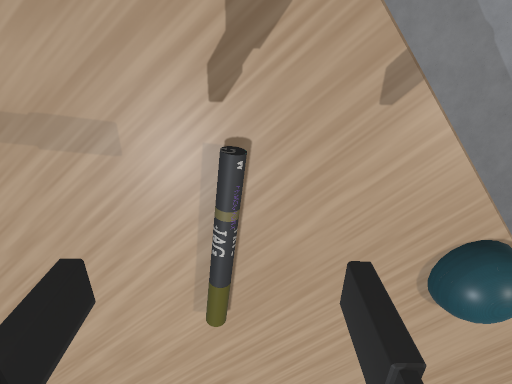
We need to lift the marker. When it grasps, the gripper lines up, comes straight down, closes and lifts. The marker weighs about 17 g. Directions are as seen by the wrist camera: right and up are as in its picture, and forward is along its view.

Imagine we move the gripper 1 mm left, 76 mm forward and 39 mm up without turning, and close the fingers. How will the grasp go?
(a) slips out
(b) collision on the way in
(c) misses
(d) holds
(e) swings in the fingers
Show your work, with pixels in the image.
Open fingertips: [163, 170] and [301, 172]
Their height above the table: 23 mm
Way in: clear.
Between the pads: nothing. They close 7 mm short of it.
Answer: c
